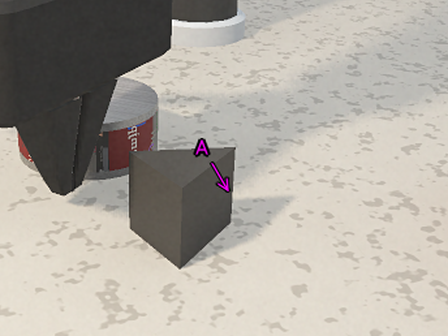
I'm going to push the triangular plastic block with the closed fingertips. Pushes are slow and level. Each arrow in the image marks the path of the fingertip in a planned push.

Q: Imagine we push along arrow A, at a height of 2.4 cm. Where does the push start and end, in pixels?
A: From (212, 163) to (227, 190)

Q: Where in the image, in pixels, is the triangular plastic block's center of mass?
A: (181, 201)

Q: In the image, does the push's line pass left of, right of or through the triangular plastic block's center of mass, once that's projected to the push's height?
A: Right of it

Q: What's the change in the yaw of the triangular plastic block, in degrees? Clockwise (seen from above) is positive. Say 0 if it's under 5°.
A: 46
